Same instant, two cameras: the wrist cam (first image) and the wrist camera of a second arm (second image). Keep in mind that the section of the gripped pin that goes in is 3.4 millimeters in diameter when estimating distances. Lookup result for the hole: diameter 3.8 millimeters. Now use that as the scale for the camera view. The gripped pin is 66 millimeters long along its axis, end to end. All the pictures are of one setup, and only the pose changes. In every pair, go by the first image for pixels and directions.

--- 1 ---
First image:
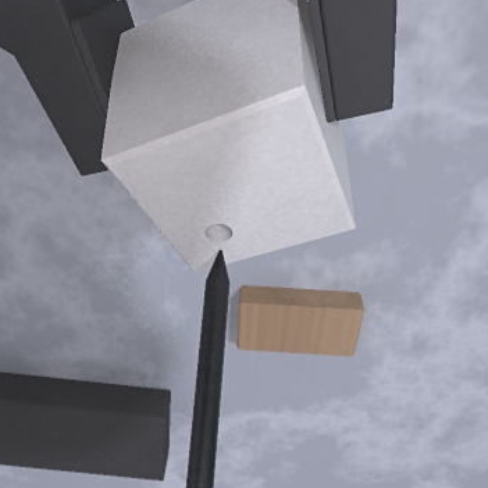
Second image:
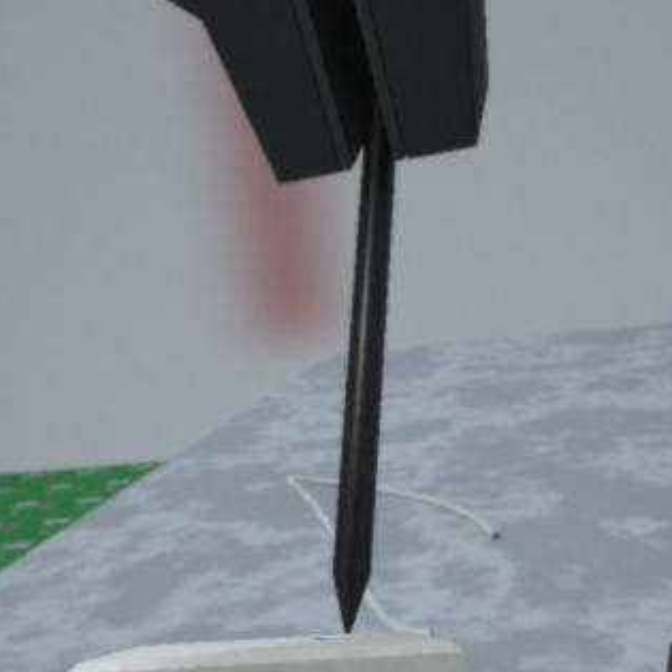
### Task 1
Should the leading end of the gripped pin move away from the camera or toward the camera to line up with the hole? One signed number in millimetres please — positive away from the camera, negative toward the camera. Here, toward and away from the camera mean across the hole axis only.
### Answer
-3.5
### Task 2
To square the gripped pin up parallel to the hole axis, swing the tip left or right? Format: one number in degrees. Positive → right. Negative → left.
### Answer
-3.9
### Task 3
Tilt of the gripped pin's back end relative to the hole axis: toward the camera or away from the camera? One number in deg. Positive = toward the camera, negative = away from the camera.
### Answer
-7.1
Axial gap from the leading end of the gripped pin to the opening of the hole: 0.2 mm

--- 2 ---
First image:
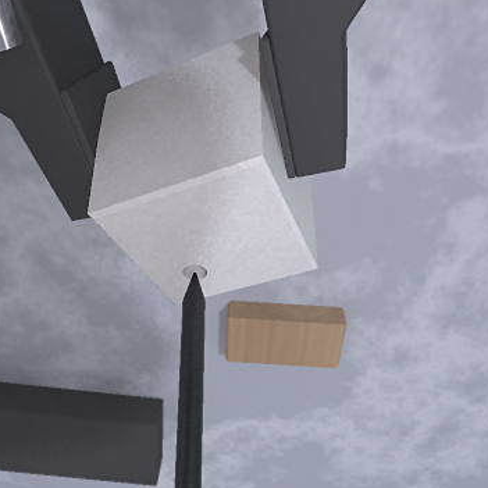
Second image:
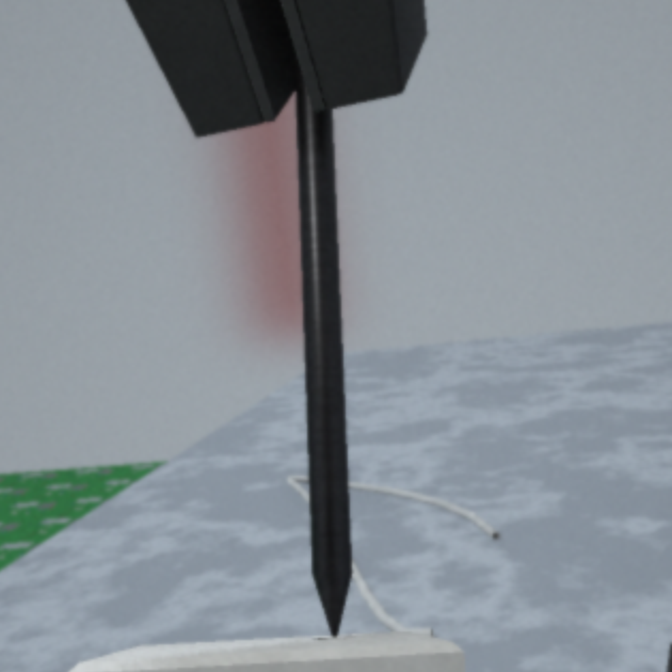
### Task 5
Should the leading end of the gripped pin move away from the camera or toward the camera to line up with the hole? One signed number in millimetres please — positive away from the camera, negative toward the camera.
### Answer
0.0
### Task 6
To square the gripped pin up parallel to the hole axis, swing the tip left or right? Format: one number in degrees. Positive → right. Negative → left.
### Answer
0.0
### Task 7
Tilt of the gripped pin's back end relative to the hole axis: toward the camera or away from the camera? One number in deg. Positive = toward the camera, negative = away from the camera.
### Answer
0.0
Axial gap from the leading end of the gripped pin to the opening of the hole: 0.2 mm

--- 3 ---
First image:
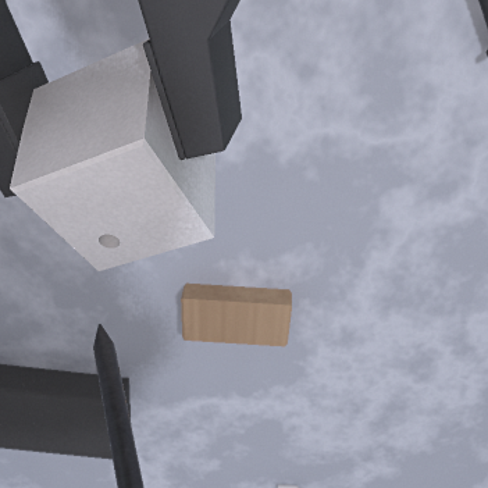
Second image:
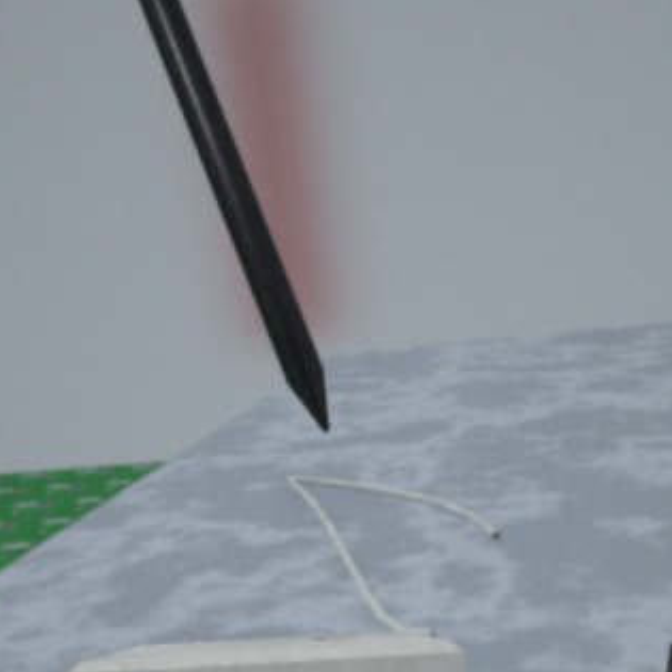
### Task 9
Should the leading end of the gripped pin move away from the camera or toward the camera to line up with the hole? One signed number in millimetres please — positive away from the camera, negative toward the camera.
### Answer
-0.1
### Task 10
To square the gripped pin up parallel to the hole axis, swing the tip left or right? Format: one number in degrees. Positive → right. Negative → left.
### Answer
11.9
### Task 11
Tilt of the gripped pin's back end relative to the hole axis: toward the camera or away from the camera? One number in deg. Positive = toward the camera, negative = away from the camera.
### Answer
15.8
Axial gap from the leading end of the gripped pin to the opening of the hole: 17.4 mm

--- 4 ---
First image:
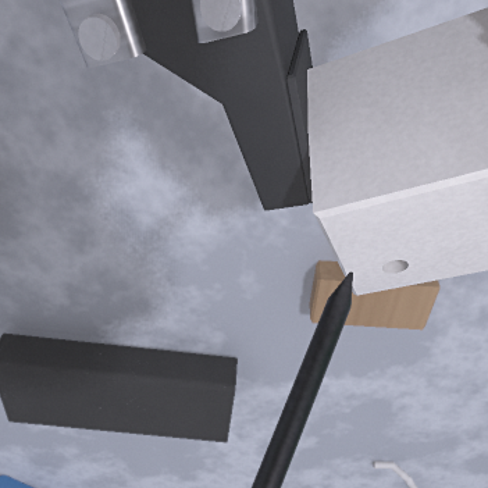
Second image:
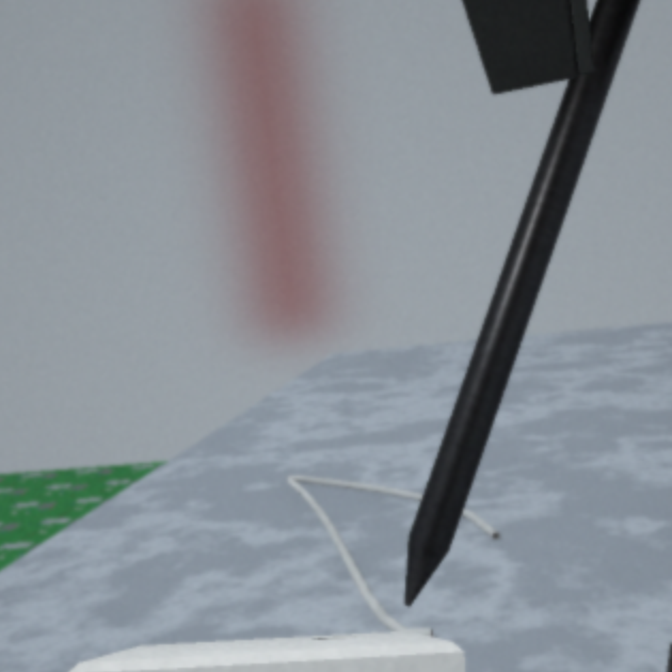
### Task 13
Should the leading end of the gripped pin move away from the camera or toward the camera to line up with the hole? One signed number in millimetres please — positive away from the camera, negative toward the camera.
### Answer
4.3
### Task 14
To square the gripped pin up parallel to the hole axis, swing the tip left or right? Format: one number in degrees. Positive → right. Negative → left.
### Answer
-22.5
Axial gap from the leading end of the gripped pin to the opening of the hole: 2.4 mm
